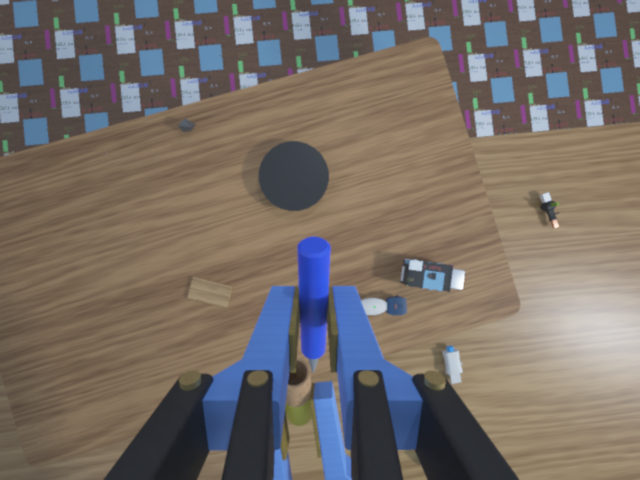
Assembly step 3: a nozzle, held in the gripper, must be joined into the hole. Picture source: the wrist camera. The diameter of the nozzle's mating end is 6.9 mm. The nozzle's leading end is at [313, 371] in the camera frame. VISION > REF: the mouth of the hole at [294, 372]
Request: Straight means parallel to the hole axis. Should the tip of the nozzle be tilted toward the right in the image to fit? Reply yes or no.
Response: yes
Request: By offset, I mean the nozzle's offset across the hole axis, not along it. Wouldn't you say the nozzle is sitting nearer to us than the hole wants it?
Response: Yes
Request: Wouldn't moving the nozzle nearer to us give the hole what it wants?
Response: No
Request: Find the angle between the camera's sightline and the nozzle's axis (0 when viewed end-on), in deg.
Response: 29 degrees
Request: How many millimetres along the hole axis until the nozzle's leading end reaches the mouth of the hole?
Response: 1.7 mm
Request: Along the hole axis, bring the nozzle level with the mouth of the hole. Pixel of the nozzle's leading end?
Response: [313, 372]
